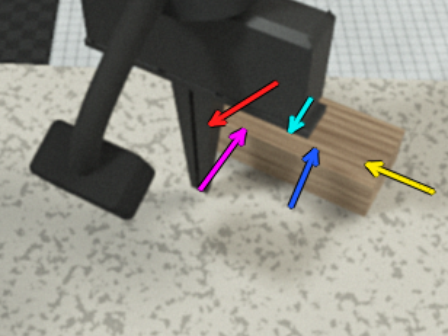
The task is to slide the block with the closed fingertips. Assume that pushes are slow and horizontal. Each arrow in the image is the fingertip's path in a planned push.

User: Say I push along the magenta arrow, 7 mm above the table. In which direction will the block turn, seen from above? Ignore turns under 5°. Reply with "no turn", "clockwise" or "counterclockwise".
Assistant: clockwise

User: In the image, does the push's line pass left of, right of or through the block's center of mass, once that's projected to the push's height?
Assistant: Left of it

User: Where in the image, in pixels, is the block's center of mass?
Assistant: [304, 139]

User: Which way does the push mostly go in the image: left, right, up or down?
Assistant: up

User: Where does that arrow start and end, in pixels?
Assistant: From [200, 188] to [243, 130]
